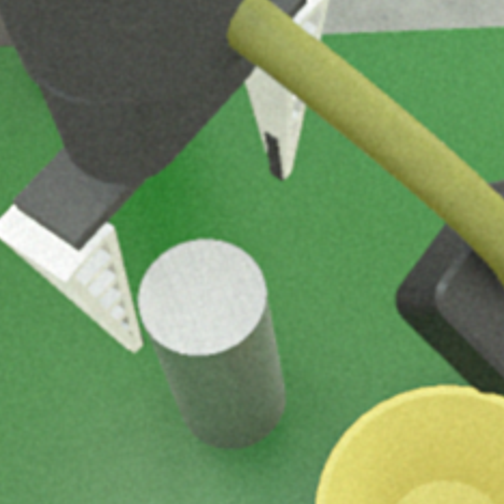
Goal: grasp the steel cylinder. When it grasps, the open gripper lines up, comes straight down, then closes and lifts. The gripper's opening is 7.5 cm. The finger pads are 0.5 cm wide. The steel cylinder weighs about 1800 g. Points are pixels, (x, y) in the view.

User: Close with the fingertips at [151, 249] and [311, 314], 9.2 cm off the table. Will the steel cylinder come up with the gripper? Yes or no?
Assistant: No
